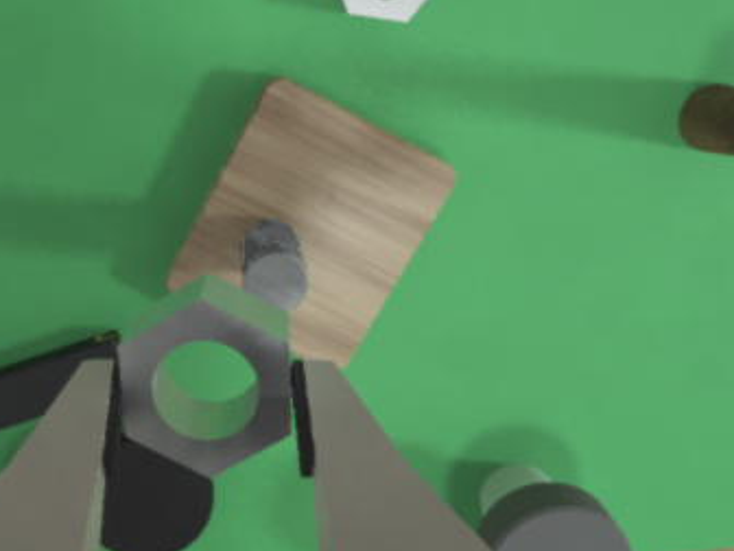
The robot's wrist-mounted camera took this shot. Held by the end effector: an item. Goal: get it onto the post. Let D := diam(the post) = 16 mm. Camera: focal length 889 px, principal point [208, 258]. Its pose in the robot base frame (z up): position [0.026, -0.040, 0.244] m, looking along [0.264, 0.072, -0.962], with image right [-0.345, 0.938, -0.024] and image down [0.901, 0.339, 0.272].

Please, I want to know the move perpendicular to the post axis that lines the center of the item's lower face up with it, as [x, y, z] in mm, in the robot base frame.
[1.5, 15.1, 0.0]

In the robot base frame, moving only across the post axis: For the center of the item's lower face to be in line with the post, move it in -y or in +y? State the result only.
+y

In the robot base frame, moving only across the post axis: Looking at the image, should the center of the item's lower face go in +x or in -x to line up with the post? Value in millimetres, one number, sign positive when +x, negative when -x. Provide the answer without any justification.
+1.5

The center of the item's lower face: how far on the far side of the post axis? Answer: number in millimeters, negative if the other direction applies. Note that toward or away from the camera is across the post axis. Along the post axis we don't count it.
-7.6

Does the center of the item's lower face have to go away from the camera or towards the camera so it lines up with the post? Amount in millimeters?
Away, 7.6 mm

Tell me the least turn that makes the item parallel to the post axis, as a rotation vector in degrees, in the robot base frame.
[-3, -2, 0]

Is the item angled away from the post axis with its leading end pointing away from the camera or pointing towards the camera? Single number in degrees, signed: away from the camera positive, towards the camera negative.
0

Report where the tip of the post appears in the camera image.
[275, 283]

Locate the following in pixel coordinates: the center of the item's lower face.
[212, 356]

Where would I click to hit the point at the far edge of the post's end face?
[277, 312]

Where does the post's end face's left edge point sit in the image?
[245, 285]

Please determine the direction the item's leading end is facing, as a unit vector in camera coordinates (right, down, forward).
[0.09, -0.28, 0.96]

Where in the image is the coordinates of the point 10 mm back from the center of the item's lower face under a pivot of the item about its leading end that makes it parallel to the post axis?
[211, 381]

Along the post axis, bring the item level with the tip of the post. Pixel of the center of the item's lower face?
[218, 256]
